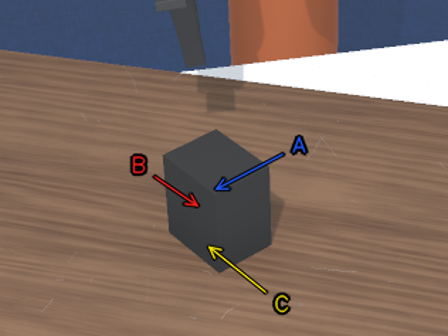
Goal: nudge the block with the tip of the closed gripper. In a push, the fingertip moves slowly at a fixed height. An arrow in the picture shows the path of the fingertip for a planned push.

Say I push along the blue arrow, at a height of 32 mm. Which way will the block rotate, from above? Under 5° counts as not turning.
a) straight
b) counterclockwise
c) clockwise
b
